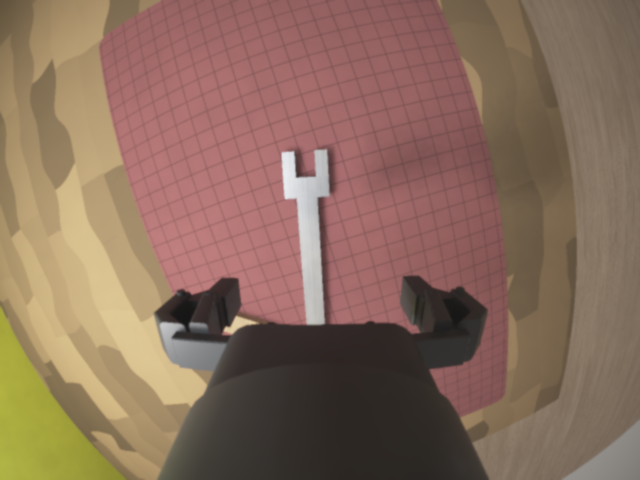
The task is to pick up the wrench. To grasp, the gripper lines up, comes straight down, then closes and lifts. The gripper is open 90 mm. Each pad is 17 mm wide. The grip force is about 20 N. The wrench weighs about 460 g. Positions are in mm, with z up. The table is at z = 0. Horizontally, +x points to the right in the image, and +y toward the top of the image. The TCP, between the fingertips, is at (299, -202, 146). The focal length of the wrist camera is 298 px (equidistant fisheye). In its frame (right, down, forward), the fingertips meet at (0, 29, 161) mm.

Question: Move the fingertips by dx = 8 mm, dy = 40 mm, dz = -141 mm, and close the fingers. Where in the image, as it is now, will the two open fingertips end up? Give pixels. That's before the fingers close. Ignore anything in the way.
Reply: (281, 193) and (373, 192)

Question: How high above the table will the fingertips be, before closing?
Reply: 5 mm

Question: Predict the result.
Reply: It swings in the fingers, since they grip too far from its center of mass.

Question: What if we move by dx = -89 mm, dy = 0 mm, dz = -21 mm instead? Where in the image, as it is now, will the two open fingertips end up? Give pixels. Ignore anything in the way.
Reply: (131, 273) and (250, 276)

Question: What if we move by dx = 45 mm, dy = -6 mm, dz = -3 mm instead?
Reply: (320, 301) and (466, 294)

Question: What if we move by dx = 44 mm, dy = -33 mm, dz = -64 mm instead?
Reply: (319, 296) and (428, 293)

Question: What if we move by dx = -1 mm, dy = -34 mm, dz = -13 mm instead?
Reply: (249, 330) and (389, 329)

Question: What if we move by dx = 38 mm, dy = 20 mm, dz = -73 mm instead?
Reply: (311, 228) and (424, 227)

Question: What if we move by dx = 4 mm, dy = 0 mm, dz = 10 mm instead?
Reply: (242, 299) and (412, 297)

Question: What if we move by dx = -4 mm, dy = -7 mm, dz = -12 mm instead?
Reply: (240, 294) and (389, 293)

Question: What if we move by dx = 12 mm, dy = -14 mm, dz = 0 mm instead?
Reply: (262, 315) and (417, 311)
